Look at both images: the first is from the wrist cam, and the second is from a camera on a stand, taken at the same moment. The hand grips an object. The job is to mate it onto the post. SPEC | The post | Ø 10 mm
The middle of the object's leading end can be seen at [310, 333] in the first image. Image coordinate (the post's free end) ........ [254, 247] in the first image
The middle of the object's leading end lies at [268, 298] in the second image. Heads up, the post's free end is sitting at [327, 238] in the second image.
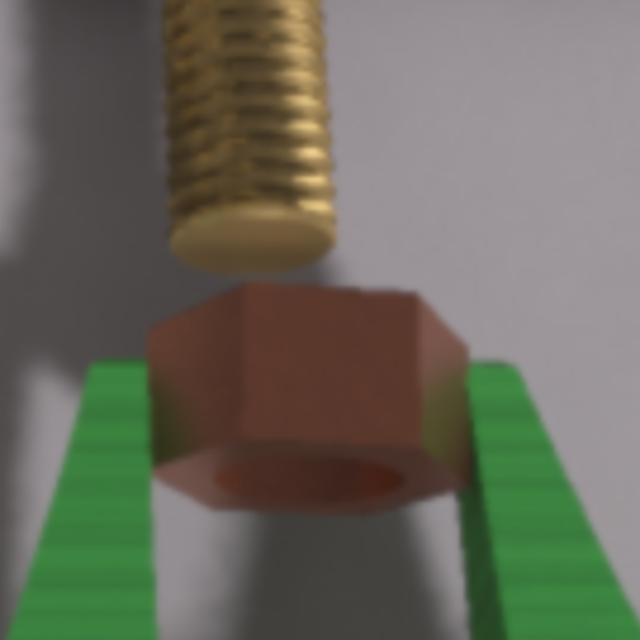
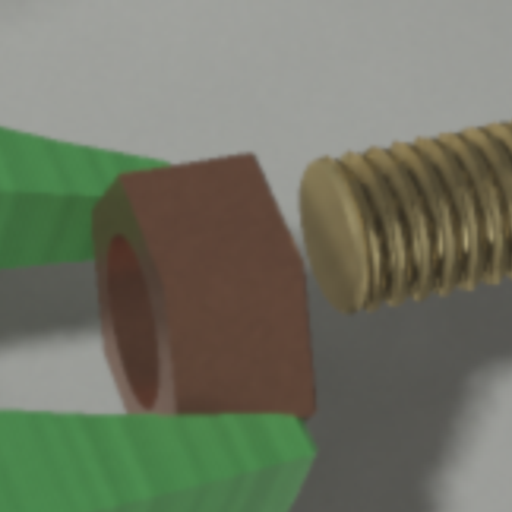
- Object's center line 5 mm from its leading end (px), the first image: [309, 419]
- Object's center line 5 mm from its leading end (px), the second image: [188, 312]
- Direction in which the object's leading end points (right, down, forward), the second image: [0.98, -0.15, 0.14]
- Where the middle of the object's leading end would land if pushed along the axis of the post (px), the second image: [345, 282]
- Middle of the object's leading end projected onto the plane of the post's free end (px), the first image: [305, 252]

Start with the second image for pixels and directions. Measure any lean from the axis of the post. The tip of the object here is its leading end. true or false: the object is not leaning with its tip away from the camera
true

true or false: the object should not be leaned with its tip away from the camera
false

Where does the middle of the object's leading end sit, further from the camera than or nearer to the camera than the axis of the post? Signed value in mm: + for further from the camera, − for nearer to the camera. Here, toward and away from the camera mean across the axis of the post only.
-1

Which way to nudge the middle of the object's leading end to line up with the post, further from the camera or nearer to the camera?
Further

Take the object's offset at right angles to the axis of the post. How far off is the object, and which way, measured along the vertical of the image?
3 mm toward the bottom

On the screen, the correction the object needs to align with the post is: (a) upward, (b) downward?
(a) upward

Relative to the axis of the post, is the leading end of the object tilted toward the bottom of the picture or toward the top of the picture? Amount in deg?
2 deg down

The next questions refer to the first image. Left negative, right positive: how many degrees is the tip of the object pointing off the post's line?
3°

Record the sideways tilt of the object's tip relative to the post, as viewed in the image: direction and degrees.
Right, 3°

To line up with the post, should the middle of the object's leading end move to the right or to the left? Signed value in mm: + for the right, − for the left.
-3

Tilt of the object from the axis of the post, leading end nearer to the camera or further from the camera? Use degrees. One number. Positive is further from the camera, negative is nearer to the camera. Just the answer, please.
0
